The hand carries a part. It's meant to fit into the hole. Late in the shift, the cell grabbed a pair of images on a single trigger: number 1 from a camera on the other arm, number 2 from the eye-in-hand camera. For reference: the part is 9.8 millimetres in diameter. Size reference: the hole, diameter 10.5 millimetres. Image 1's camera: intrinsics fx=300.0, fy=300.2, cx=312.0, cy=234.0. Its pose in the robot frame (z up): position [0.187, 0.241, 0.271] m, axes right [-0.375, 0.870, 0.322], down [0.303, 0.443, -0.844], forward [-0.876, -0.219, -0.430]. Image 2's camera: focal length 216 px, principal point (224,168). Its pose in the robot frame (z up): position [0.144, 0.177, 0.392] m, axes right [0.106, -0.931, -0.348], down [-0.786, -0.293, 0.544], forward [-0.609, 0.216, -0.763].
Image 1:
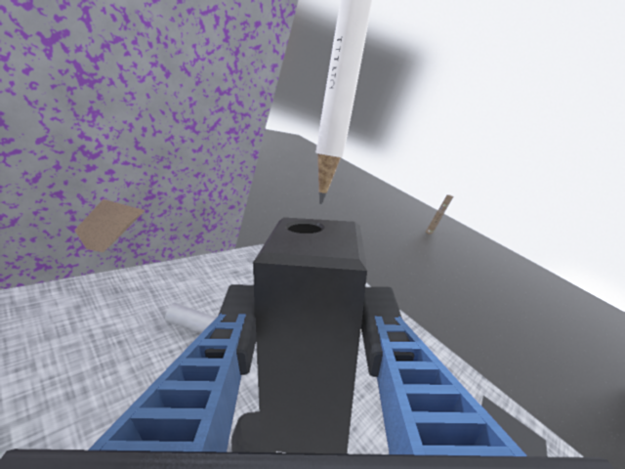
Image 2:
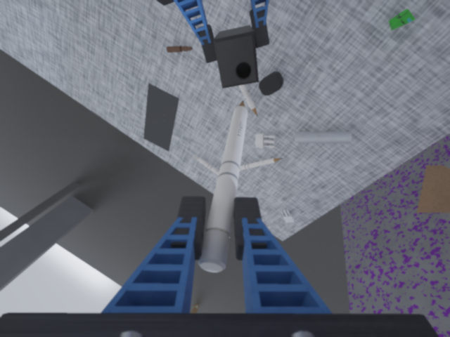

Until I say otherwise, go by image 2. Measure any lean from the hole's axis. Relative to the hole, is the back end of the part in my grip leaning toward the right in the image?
No

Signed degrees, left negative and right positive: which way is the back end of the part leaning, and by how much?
-7°

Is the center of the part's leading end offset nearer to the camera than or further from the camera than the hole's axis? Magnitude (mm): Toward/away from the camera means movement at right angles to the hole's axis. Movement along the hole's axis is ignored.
further, 20.7 mm

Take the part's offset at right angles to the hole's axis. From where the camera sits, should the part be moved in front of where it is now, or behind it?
in front

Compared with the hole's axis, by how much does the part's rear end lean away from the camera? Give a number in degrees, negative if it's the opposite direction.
6

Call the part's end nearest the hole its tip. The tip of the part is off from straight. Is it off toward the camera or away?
toward

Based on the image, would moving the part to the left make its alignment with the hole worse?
Yes

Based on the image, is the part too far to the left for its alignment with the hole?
Yes

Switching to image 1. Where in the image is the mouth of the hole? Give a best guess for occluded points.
(305,226)

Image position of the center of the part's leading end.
(320,204)

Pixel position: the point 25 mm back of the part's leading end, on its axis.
(333,133)

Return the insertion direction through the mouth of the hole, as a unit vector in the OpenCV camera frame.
[-0.03, 0.93, 0.36]

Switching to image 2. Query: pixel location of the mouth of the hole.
(243,71)

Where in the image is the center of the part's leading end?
(242,100)

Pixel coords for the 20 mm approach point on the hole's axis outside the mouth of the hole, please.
(244,78)

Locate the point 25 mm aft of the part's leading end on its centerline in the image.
(239,117)

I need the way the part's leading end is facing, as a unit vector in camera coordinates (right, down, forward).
[0.15, -0.68, 0.72]

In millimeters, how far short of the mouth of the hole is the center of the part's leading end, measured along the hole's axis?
1.8 mm

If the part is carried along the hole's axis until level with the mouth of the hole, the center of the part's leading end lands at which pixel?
(242,100)

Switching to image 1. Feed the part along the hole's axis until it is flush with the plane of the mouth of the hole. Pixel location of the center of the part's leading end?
(320,208)
